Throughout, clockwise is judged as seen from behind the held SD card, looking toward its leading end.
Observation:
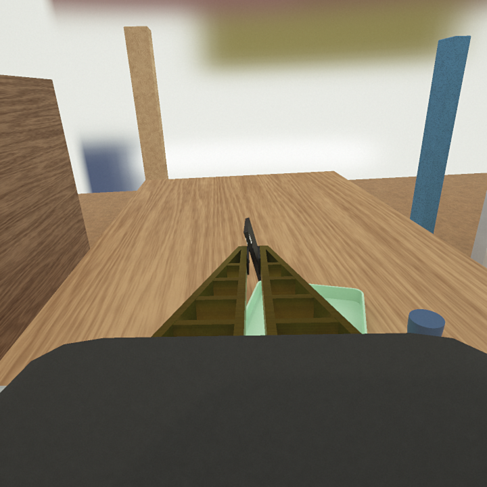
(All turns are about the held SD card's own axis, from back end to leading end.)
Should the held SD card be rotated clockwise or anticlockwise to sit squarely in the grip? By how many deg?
Clockwise, 15°
